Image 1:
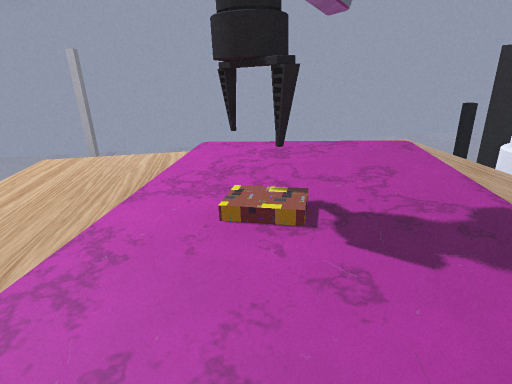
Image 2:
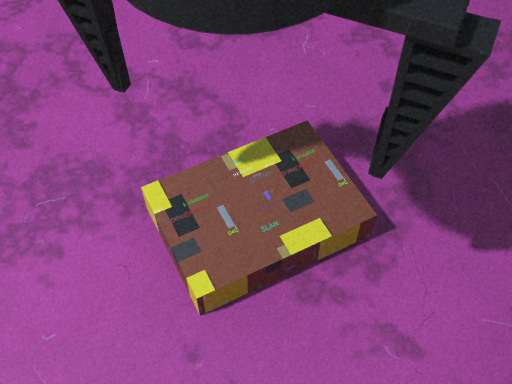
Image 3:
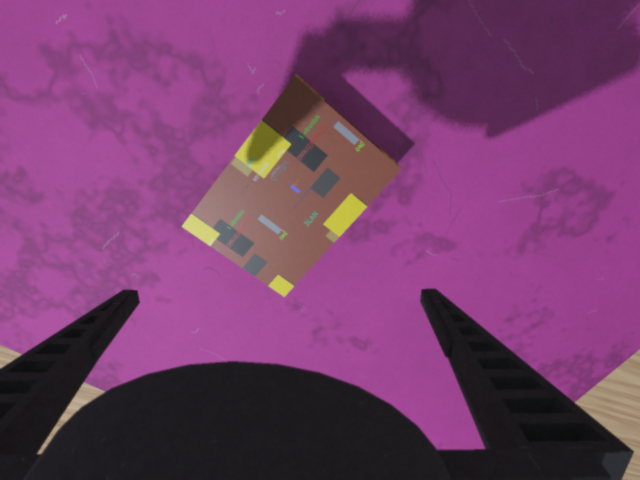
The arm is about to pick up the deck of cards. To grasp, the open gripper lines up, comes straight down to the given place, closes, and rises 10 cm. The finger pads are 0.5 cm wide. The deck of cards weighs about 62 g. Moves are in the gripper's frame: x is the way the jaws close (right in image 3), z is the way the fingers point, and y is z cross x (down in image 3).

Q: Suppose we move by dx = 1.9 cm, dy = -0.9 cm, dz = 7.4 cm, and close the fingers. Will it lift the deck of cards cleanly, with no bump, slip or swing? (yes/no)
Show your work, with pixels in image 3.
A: Open fingertips: (238, 196) and (423, 196)
Their height above the table: 0.4 cm
Way in: a finger hits the deck of cards at (231, 209).
Answer: no

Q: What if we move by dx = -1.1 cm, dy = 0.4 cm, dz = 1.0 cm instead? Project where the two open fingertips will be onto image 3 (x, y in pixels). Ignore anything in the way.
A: (119, 289) and (379, 288)
